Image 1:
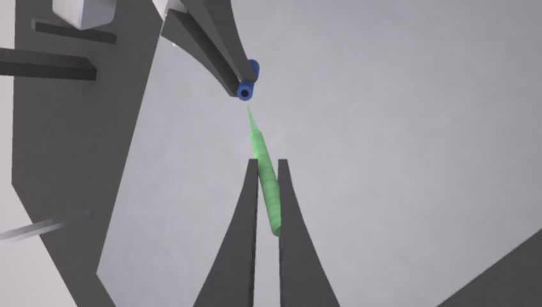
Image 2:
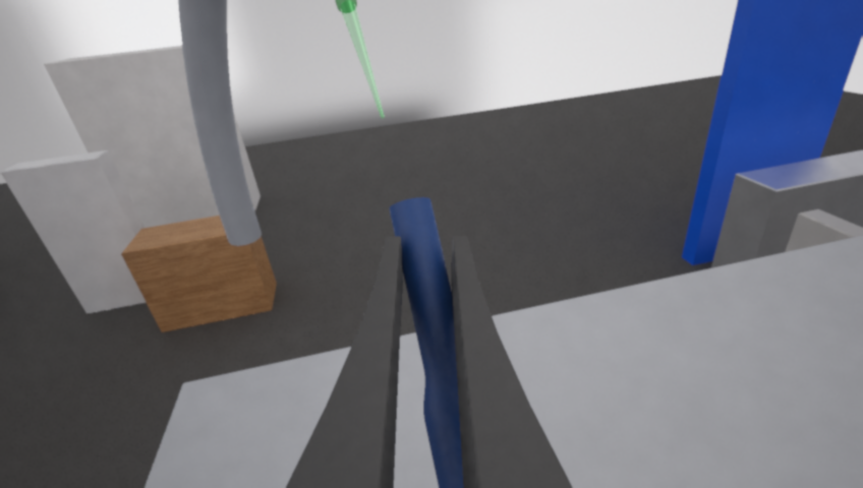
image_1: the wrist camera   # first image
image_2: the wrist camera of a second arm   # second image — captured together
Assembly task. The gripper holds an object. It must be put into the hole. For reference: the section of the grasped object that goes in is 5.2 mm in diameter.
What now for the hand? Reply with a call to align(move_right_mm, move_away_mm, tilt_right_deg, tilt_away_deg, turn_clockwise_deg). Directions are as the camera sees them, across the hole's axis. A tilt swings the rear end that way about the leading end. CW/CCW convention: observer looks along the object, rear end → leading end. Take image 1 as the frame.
align(-4.2, 1.1, -9, 2, 0)
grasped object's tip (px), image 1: (247, 106)
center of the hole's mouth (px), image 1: (244, 93)
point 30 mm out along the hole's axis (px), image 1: (241, 106)
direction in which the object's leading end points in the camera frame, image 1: [-0.17, -0.49, 0.85]
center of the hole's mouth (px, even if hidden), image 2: (409, 204)
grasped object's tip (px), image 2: (382, 117)
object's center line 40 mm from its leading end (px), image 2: (351, 18)
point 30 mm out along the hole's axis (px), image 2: (388, 109)
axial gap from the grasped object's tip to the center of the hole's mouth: 29.6 mm
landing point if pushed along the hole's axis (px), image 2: (402, 209)
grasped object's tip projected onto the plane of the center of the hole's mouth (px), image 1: (250, 93)

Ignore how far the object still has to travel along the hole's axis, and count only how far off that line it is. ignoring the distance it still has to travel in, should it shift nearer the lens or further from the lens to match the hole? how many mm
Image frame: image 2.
nearer the lens, 3.7 mm

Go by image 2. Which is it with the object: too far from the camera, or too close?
Too far from the camera, 3.7 mm.
